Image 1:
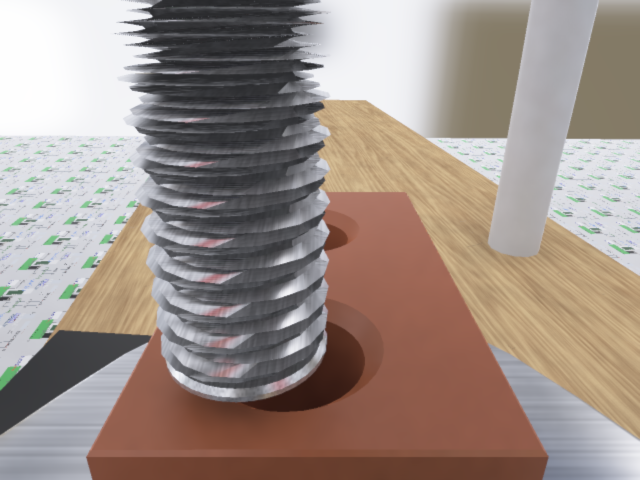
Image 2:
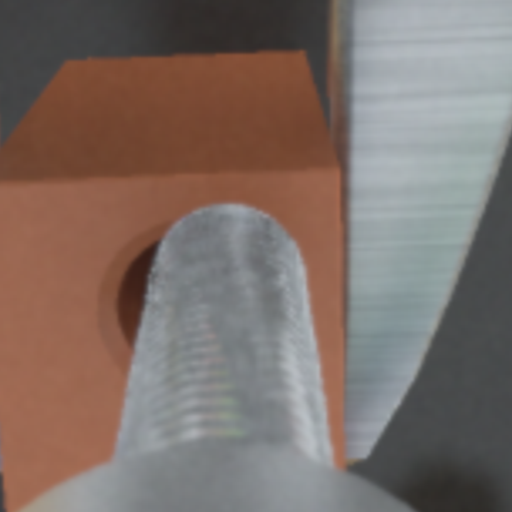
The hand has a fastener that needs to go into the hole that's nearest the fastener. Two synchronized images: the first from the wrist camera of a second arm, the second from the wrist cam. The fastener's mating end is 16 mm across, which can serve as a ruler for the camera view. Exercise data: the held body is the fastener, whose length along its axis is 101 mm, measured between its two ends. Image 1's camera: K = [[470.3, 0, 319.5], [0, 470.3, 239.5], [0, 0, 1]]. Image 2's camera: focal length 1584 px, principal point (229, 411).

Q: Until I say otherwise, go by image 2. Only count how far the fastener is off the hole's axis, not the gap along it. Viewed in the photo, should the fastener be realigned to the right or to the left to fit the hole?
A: Left

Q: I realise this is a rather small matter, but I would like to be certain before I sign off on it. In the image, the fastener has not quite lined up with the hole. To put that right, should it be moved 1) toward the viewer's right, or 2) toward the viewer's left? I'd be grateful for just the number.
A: 2

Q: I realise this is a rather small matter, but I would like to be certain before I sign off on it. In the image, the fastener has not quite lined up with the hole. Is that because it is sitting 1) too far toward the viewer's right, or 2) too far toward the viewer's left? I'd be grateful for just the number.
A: 1

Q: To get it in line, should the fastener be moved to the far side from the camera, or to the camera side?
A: To the far side from the camera, 5.1 mm.

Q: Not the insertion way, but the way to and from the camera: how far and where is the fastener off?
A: 5.1 mm too close to the camera

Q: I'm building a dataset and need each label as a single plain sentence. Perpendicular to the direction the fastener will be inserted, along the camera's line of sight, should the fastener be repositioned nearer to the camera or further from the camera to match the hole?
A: It should be repositioned further from the camera.
